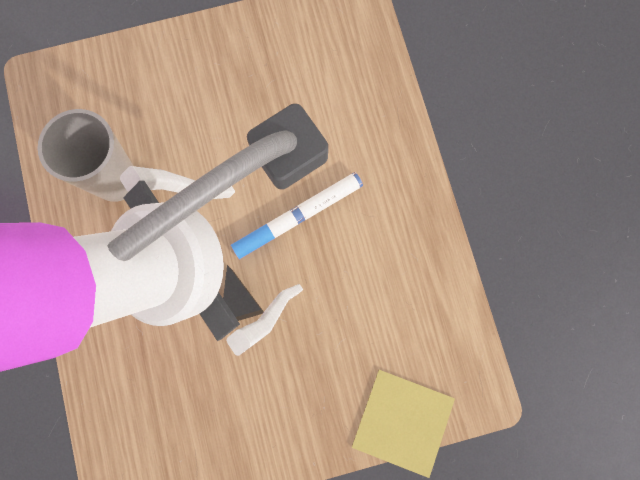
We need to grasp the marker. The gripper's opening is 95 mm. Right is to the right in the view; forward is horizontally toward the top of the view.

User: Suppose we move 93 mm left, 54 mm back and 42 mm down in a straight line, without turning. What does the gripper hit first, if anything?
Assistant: Nothing
